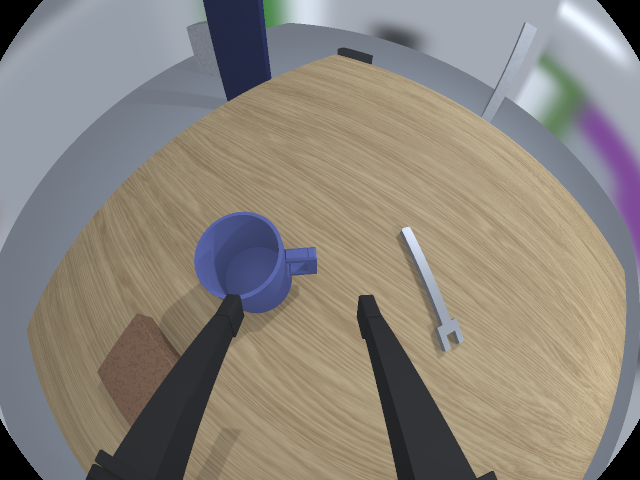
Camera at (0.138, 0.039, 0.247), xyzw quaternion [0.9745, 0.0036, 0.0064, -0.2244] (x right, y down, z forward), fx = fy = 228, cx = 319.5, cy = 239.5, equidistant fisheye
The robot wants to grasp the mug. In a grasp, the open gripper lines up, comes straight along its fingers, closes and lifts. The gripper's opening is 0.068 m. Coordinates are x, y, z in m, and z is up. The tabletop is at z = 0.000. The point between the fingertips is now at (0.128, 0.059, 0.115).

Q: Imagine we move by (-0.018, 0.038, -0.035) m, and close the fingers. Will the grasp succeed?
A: No.

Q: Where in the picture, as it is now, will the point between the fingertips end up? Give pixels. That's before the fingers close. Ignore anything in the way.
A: (280, 265)

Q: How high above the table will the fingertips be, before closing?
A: 0.080 m

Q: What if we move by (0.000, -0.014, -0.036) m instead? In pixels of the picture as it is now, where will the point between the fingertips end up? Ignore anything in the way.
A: (302, 333)

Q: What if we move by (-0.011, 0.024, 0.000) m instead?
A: (281, 268)
